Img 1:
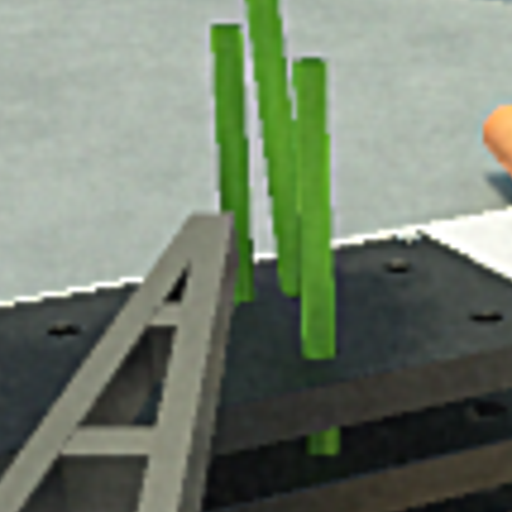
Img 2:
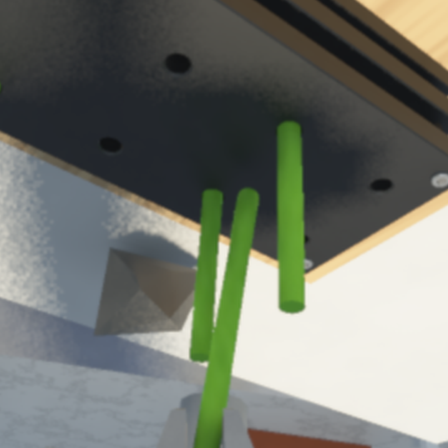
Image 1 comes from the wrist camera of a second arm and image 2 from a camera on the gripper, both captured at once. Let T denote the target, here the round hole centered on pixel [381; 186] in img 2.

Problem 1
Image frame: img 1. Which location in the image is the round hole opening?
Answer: (399, 266)
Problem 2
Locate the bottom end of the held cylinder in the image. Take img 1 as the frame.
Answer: (297, 296)
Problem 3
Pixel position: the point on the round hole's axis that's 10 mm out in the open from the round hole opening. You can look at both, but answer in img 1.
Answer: (398, 208)
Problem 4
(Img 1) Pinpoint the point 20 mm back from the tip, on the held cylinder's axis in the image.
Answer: (282, 171)
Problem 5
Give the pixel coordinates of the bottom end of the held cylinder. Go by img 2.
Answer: (249, 191)
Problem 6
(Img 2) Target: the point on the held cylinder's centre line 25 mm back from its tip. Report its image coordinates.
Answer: (234, 281)
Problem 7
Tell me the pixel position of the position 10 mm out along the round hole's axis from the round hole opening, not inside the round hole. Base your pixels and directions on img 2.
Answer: (385, 220)
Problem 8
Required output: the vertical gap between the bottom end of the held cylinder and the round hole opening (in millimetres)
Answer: 4
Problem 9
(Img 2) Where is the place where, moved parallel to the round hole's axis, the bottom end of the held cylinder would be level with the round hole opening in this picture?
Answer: (249, 176)
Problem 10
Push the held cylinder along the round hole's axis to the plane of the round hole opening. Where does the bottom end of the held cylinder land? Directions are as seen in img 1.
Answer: (298, 324)
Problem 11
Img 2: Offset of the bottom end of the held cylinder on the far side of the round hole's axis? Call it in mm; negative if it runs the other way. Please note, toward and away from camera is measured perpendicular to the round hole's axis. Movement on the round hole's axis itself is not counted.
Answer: -7
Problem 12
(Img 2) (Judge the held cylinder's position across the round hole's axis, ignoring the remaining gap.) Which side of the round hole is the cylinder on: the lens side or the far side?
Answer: the lens side
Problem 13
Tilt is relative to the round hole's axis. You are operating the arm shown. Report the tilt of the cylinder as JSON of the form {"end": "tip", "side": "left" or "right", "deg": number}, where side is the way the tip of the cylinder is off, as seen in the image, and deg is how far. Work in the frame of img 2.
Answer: {"end": "tip", "side": "right", "deg": 5}
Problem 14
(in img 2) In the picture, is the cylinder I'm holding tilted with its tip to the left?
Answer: No
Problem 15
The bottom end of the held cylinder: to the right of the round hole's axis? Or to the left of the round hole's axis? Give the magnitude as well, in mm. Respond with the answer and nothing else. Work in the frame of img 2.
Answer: 30 mm left
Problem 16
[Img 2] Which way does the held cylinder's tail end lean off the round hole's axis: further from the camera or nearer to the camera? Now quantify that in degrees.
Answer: 2° nearer
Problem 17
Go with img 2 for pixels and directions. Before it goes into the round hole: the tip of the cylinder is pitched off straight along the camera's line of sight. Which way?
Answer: Away from the lens
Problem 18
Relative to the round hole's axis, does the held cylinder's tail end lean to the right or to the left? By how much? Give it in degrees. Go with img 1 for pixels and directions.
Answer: 4° left
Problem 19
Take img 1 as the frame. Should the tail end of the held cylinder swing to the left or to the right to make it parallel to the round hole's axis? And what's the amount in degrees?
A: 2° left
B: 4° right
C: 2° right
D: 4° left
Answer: B
